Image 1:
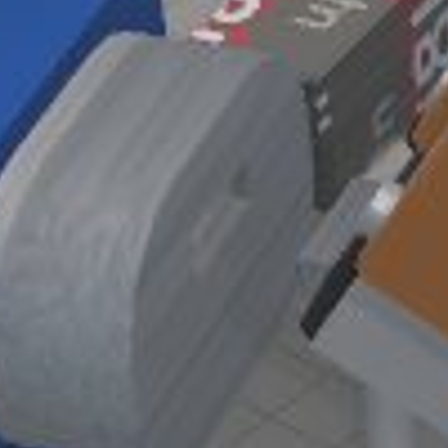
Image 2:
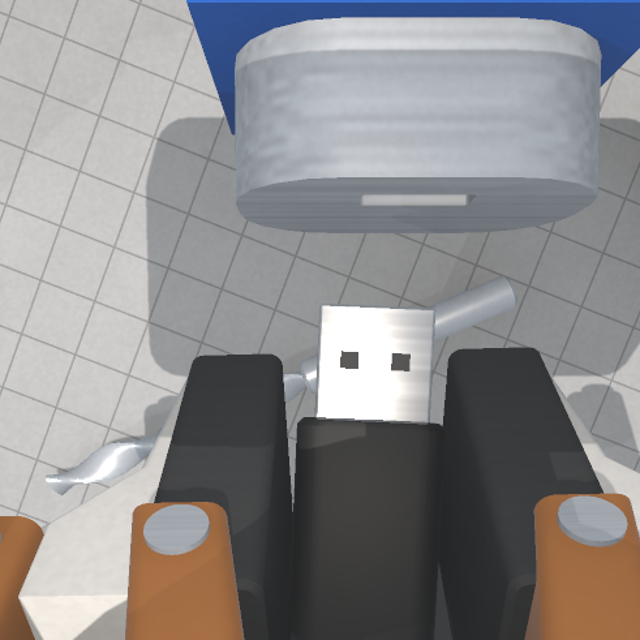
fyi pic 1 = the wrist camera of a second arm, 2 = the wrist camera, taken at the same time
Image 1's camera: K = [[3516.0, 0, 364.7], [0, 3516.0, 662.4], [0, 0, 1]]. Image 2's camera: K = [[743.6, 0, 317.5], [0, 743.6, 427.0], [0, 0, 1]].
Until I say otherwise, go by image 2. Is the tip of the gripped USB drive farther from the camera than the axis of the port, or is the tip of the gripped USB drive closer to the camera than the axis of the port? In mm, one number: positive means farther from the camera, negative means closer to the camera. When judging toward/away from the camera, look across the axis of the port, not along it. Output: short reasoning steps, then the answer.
Image 2: tip at (376, 307), port at (416, 200)
Image 1: tip at (327, 236), port at (221, 219)
Let g be the gap along the axis, d the offset away from image 2's camera, and s the offset to the right in image 2
s ≈ -4.2 mm
In image 2 it looks 10.8 mm out along the axis: 0.98 g + 0.22 d + 0.01 s = 10.8
In image 1 it looks -0.1 mm across the axis (down is positive): 0.71 d - 0.7 s = -0.1
Solving: g = 12.0 mm, d = -4.3 mm
So: -4.3

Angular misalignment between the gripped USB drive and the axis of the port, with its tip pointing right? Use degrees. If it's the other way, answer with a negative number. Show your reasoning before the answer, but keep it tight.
Tip at (376, 307)
30 mm back along its center line: (362, 587)
If it were straight, that would be at (375, 585)
The difference has a component of 12.5 px left
At about 9.23 px/mm, that's 12.5 / 9.23 = 1.4 mm
Its tail end leans asin(1.4 / 30) = 3° that way, so its tip points right
So: 3
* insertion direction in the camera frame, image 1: [-0.93, -0.20, 0.30]
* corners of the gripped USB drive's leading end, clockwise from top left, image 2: (319, 303), (436, 308), (430, 312), (320, 307)
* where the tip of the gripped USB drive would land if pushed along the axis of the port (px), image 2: (377, 191)
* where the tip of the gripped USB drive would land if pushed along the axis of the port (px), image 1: (196, 213)

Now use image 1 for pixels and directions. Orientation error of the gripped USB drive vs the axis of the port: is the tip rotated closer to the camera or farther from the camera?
farther

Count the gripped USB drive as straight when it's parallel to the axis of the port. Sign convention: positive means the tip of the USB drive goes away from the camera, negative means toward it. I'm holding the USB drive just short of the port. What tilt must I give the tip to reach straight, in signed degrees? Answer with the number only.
-3
